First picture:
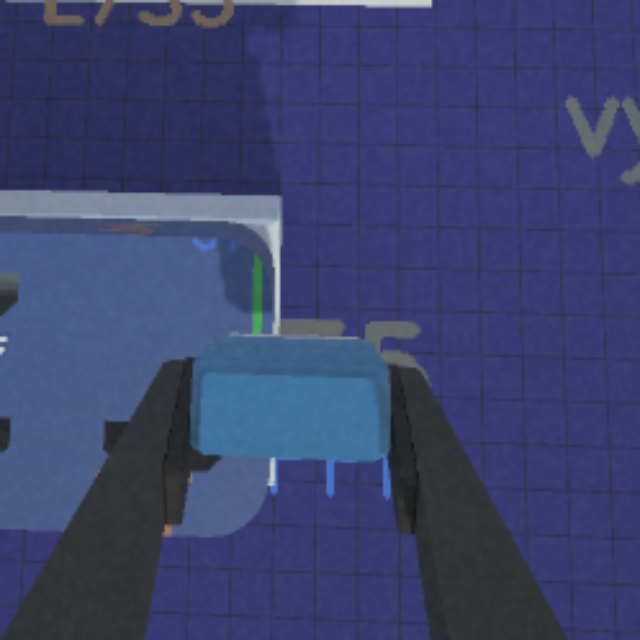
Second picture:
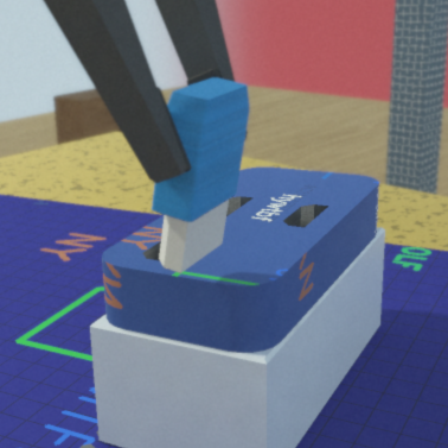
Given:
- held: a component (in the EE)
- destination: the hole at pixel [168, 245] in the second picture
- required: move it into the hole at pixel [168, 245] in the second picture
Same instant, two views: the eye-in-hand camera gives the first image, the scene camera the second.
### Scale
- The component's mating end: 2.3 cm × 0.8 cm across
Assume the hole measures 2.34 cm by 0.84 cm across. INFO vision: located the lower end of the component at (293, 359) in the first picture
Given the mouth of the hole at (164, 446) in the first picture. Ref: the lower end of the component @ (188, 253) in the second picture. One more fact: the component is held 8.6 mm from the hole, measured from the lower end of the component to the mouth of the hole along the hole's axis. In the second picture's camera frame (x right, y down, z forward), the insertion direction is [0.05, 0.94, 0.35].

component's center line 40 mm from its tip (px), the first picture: (289, 412)
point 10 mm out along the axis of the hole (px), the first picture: (154, 473)
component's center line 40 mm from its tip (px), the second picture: (209, 97)
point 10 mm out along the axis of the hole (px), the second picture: (167, 213)
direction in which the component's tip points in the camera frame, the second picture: [-0.10, 0.90, 0.42]
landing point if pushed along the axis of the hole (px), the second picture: (189, 285)
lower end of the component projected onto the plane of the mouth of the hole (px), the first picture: (293, 343)
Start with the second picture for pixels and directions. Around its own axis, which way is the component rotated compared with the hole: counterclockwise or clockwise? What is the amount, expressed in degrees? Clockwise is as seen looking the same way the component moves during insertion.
0°
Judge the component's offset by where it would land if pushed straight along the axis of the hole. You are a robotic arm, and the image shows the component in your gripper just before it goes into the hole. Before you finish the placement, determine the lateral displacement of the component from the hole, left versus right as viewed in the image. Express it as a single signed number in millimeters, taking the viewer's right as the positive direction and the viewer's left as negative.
+5.2 mm
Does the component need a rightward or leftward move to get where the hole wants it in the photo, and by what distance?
Leftward, 5.2 mm
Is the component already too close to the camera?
Yes
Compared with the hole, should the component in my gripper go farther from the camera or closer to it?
It should go farther from the camera.
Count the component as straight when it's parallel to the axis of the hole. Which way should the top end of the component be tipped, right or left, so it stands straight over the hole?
It should be tipped left.
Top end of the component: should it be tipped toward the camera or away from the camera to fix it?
away
